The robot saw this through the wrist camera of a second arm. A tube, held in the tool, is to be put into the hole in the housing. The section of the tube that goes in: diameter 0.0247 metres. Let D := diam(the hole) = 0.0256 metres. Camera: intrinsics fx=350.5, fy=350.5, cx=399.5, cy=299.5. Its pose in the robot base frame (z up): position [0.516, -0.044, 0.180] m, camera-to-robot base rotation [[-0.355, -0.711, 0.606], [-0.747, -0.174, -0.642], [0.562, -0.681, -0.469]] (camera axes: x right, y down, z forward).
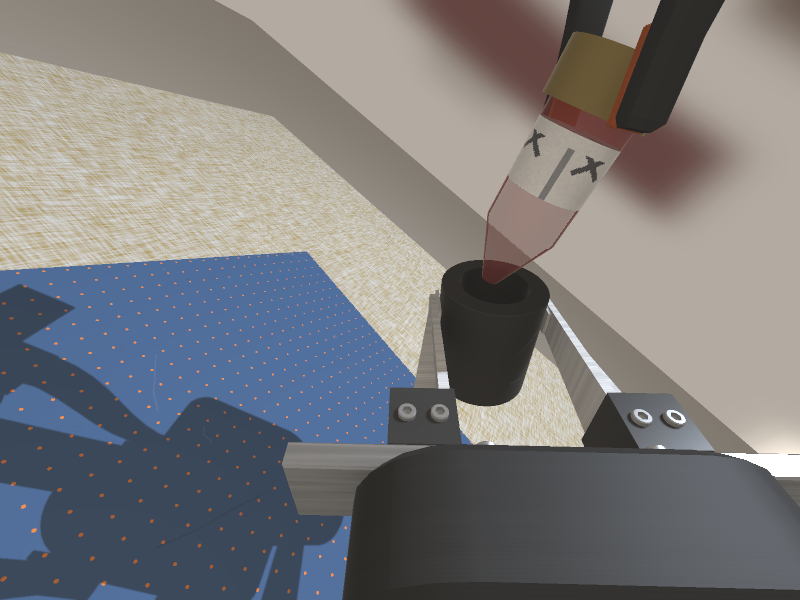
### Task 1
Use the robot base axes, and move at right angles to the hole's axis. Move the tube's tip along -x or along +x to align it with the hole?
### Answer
-x

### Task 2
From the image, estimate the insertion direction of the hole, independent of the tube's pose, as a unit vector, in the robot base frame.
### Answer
[-0.23, -0.50, -0.84]

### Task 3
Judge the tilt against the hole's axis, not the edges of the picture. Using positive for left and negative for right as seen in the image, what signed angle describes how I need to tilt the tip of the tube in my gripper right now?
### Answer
-18°

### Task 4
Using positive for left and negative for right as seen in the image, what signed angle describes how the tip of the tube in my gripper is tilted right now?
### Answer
18°

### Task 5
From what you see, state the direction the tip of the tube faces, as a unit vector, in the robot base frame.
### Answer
[-0.06, -0.26, -0.96]

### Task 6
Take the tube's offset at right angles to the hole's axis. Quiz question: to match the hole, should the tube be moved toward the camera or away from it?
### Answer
Toward it

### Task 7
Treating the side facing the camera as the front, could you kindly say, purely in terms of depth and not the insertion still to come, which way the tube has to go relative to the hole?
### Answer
Toward the front

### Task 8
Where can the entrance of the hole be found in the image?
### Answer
[494, 284]

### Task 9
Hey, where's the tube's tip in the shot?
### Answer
[489, 279]

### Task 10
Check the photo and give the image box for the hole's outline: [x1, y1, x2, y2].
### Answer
[460, 267, 530, 303]

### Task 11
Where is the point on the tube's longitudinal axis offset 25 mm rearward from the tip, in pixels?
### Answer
[525, 220]

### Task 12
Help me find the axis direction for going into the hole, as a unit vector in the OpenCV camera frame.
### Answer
[-0.02, 0.82, 0.57]

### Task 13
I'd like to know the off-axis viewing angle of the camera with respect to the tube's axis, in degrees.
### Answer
64

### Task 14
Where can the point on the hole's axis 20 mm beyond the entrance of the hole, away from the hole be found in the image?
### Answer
[504, 234]

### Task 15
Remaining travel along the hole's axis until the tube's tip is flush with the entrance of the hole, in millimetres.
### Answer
1.1 mm

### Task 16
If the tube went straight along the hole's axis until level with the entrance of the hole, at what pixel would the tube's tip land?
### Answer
[488, 281]
